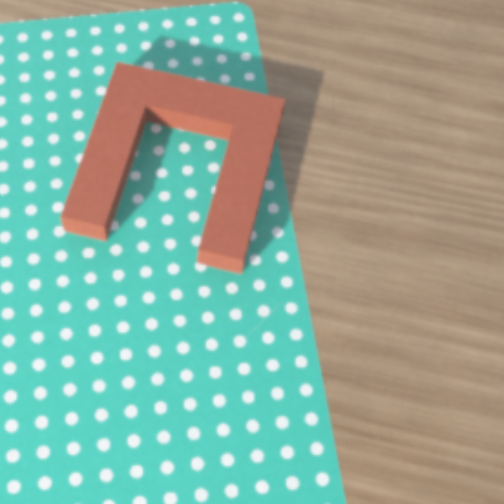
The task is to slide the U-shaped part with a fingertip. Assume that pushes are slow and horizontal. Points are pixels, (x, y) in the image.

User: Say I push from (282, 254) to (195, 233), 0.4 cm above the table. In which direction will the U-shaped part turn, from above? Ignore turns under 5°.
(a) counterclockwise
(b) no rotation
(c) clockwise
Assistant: c
